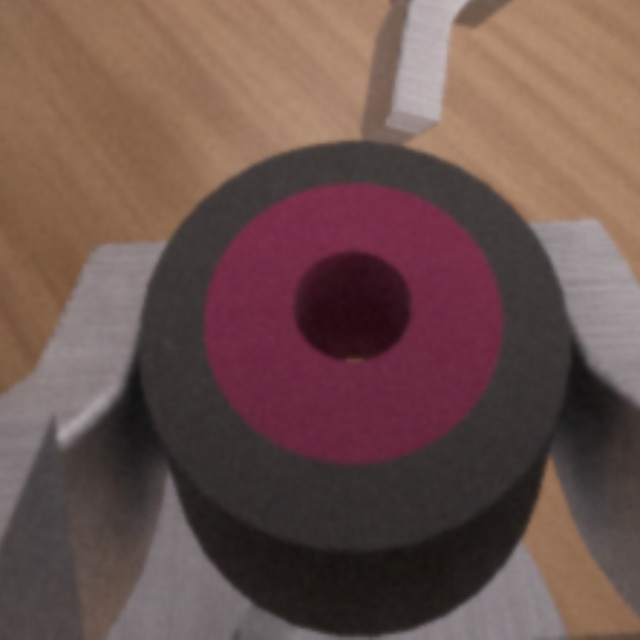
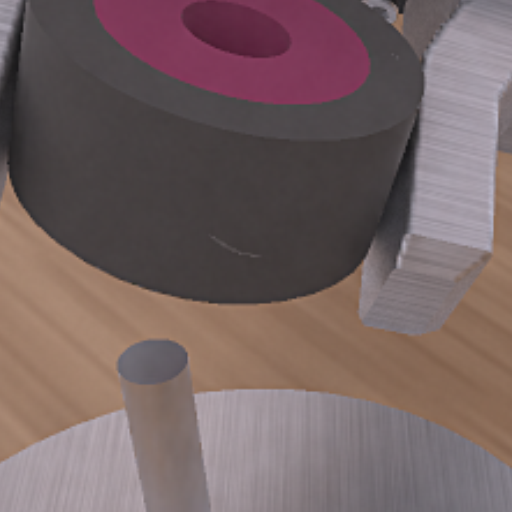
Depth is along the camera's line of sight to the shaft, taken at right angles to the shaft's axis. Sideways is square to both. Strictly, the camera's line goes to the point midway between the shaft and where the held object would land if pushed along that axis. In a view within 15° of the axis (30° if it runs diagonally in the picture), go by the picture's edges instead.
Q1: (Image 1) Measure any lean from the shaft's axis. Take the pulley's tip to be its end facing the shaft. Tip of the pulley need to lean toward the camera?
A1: Yes
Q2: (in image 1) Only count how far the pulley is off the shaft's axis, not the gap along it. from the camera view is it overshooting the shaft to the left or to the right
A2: to the left
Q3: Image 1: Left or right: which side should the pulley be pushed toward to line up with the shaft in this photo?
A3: right
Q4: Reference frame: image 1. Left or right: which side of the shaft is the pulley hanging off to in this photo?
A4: left
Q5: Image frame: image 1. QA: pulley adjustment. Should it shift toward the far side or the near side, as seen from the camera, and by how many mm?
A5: Far side, 5.7 mm
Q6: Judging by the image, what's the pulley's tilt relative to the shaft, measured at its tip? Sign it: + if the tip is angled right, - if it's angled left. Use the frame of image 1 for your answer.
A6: 14°
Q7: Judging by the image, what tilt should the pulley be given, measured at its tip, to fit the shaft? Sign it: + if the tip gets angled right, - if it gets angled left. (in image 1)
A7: -14°
